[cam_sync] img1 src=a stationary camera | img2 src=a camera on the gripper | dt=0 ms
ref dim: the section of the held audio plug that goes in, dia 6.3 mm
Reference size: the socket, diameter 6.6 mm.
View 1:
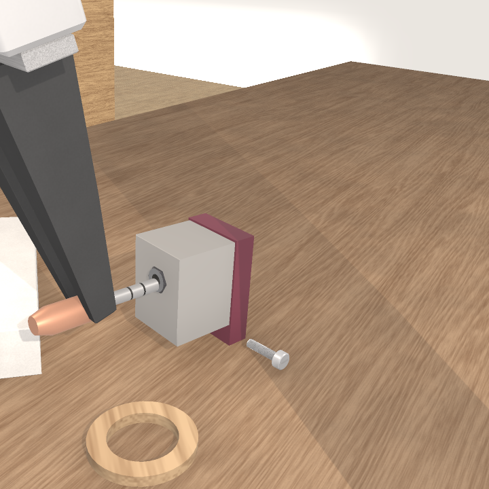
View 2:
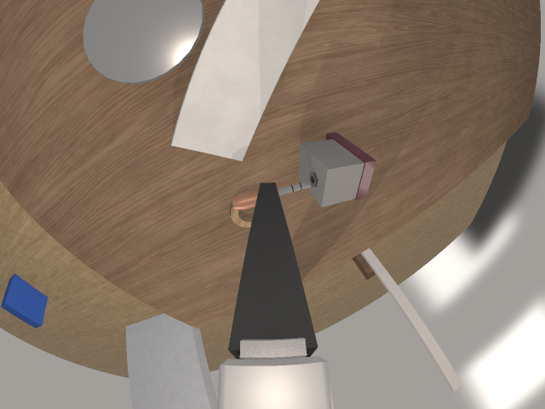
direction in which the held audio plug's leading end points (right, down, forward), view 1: [0.69, -0.22, 0.68]
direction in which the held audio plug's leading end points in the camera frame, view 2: [0.94, -0.26, 0.24]
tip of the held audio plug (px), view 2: (309, 183)
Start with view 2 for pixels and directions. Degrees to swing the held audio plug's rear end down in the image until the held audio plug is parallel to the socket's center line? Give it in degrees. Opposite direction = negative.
-2.4
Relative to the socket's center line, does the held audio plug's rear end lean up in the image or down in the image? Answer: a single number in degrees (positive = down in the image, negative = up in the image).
2.4
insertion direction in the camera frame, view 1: [0.72, -0.23, 0.65]
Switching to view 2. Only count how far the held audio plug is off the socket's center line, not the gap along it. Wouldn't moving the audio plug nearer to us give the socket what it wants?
Yes
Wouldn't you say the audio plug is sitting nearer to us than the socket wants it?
No
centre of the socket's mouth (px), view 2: (312, 179)
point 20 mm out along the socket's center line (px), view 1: (122, 291)
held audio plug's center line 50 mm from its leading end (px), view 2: (252, 198)
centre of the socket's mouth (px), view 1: (155, 280)
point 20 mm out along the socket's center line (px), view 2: (290, 184)
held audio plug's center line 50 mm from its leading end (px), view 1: (66, 314)
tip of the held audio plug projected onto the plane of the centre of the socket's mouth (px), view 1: (160, 282)
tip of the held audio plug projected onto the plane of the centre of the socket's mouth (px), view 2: (312, 183)
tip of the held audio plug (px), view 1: (156, 284)
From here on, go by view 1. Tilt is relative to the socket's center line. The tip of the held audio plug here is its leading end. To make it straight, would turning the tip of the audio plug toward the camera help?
Yes
